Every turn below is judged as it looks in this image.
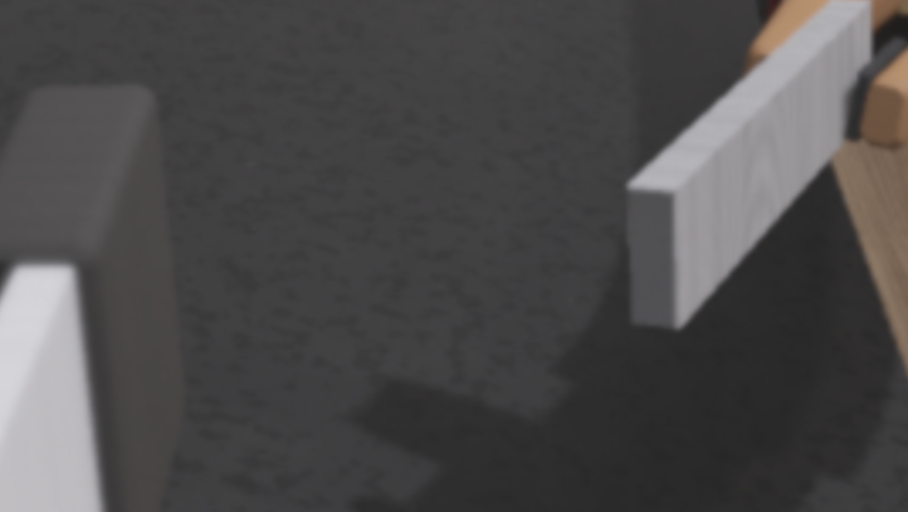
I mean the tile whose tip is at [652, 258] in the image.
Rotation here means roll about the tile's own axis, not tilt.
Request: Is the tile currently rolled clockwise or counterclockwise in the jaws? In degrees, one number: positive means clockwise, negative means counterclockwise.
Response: -11
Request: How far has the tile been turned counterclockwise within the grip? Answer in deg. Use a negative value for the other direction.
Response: 11
